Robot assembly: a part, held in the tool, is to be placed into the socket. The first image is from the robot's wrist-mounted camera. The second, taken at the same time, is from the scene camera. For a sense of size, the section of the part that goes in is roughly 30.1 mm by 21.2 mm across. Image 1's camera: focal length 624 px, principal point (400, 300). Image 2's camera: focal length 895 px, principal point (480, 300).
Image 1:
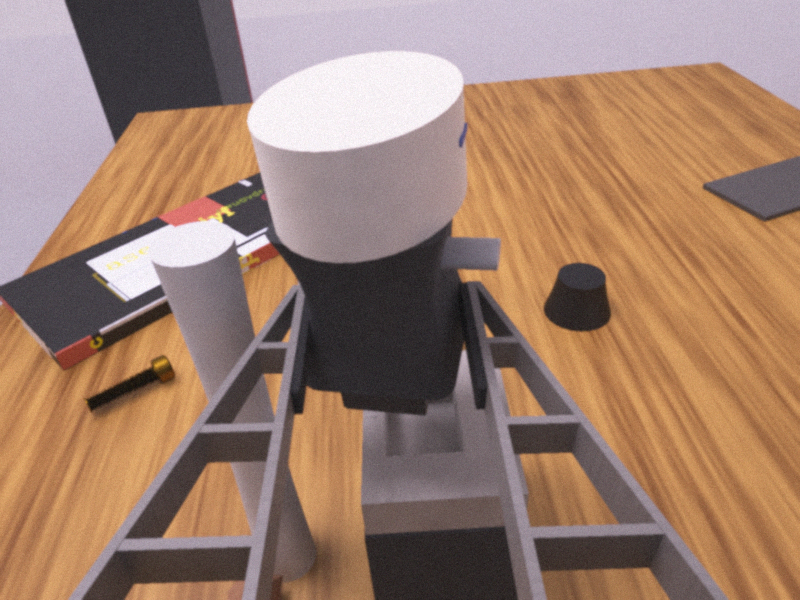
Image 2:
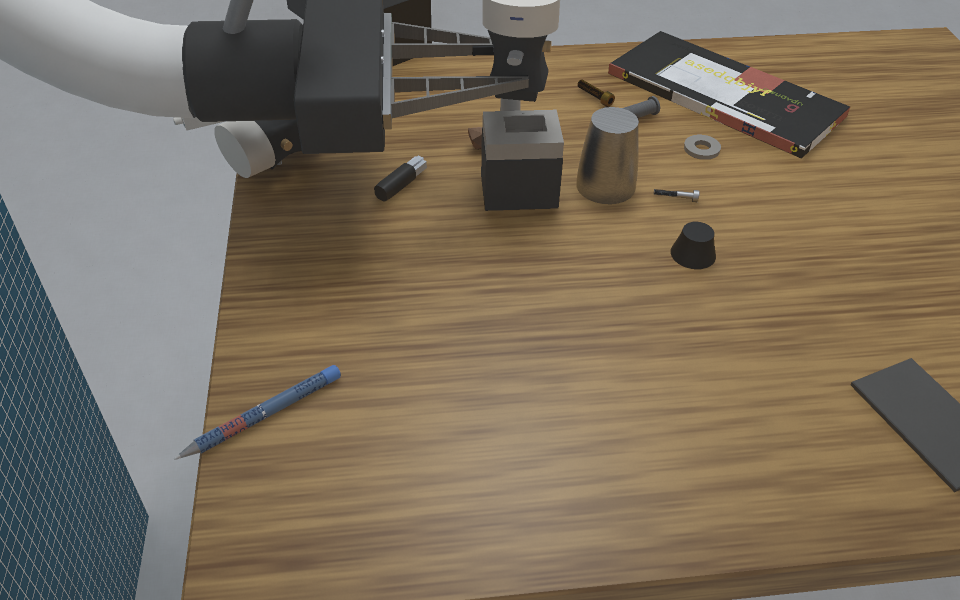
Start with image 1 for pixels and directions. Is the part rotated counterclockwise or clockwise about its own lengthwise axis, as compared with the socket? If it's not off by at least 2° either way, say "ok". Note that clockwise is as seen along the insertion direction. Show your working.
Across its lower end, its midline runs from (361, 369) to (434, 375)
Matched to the socket, that would run from (360, 376) to (435, 368)
So it's rolled about 14° clockwise
=> clockwise

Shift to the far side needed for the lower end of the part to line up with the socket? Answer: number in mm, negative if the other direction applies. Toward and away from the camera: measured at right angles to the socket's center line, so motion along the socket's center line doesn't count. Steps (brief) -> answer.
Image 1: lower end at (397, 372), socket at (421, 412)
Image 2: lower end at (517, 93), socket at (525, 123)
Let g be the gap along the axis, d the offset away from image 1's camera, and s the offset to the right in image 1
s ≈ -5.9 mm
In image 1 it looks 10.8 mm out along the axis: 0.68 g + 0.74 d + 0.02 s = 10.8
In image 2 it looks -6.7 mm across the axis (right is positive): 0.99 d + 0.14 s = -6.7
Solving: g = 22.5 mm, d = -5.9 mm
=> 5.9

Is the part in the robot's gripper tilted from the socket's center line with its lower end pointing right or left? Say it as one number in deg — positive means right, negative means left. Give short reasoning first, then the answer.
Lower end at (397, 372)
50 mm back along its center line: (374, 208)
If it were straight, that would be at (383, 207)
The difference has a component of 9.3 px left
At about 4.54 px/mm, that's 9.3 / 4.54 = 2.0 mm
Its tail end leans asin(2.0 / 50) = 2° that way, so its lower end points right
=> 2

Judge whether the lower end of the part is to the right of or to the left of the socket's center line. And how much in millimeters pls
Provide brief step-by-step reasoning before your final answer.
Lower end at (397, 372), socket at (421, 412)
Gap along the axis ≈ 22.6 mm
Pushed straight in, it lands at (402, 429)
Its miss has a component of 19.9 px left
Scale that way ≈ 3.4 px/mm
Offset = 19.9 / 3.4 = 5.9 mm
=> left, 5.9 mm

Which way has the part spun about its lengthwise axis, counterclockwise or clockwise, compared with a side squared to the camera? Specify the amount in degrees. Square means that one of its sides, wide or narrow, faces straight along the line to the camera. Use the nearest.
clockwise, 18°

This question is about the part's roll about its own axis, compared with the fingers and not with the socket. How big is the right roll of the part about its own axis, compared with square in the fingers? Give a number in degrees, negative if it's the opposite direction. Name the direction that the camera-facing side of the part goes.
-14
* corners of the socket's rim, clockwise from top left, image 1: (384, 378), (452, 374), (463, 450), (385, 455)
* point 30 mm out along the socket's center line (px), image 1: (416, 335)
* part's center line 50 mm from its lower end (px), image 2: (520, 28)
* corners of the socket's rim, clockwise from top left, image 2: (503, 115), (543, 114), (547, 131), (505, 132)
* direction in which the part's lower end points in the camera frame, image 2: [-0.01, 0.74, 0.67]
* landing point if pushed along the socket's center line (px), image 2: (516, 119)
